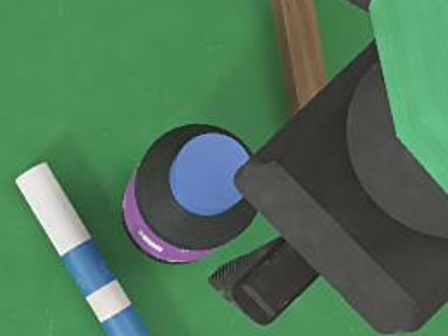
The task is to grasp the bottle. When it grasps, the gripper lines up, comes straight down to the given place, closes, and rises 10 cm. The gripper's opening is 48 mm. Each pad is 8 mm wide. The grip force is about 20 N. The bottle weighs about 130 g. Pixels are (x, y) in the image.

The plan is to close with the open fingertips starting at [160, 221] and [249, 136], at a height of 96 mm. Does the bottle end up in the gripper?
Yes.
